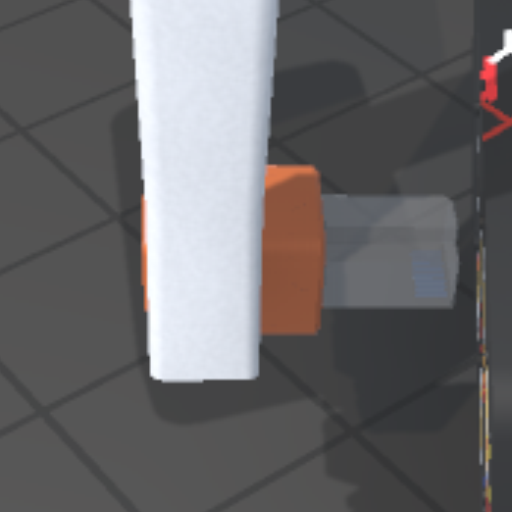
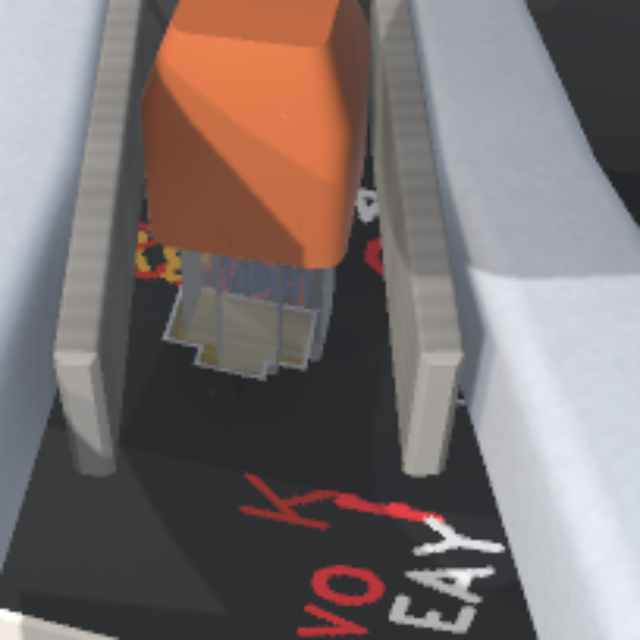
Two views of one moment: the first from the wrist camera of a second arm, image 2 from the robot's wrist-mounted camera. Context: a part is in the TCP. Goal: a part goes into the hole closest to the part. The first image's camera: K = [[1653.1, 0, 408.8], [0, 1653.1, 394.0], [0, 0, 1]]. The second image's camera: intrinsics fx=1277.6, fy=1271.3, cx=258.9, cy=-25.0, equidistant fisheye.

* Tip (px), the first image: [451, 251]
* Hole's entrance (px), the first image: [482, 280]
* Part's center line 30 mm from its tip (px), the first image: [184, 249]
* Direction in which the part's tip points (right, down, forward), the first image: [0.99, -0.01, 0.13]
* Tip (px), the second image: [259, 324]
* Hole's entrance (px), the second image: [241, 325]
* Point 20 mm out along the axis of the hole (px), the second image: [270, 150]
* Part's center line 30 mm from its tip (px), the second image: [260, 48]
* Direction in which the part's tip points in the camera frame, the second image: [0.00, 0.83, 0.55]
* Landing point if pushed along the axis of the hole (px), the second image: [254, 352]
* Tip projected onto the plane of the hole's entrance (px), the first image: [482, 250]

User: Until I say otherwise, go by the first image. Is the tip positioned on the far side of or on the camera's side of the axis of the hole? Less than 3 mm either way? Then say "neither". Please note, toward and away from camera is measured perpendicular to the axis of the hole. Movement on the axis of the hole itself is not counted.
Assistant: neither

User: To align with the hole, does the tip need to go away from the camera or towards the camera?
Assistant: Away

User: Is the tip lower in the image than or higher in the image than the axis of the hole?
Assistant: Higher

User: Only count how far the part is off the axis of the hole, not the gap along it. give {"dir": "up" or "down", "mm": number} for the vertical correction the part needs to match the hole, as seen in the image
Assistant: {"dir": "down", "mm": 3.4}

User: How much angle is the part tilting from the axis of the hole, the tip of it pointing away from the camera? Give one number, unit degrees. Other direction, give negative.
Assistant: 9

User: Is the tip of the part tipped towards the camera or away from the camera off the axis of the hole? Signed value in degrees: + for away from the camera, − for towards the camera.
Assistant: 9

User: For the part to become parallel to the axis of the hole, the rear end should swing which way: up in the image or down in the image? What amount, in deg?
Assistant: Down, 1°

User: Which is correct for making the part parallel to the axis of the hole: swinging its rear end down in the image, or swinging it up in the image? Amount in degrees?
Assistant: Down, 1°

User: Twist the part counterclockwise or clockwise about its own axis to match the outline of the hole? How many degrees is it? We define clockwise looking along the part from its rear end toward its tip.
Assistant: Counterclockwise, 1°

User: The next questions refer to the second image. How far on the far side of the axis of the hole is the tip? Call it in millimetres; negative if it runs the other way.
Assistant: -3.1

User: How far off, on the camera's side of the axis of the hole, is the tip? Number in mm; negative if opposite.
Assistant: 3.1
